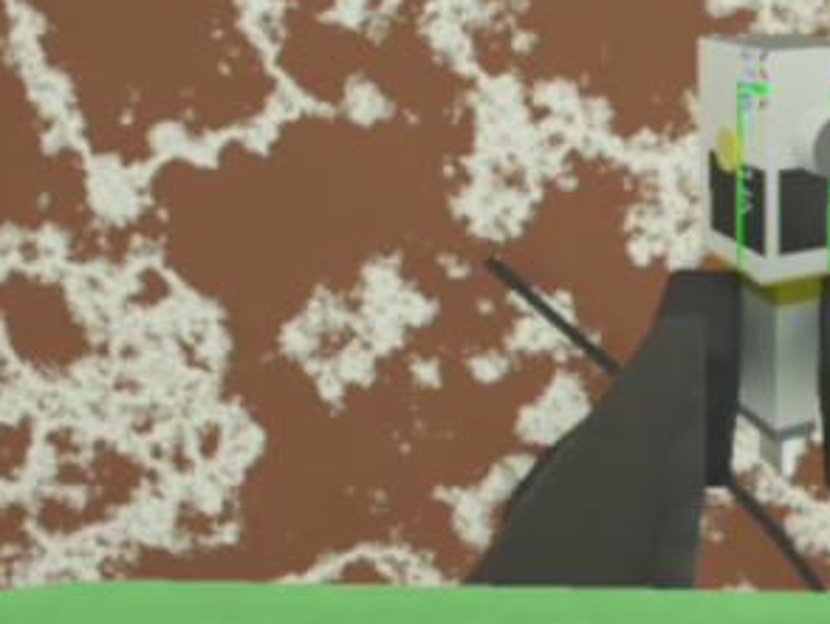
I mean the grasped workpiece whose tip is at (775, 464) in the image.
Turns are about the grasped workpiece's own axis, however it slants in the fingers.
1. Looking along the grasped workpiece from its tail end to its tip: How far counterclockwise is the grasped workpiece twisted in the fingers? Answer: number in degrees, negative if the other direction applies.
32
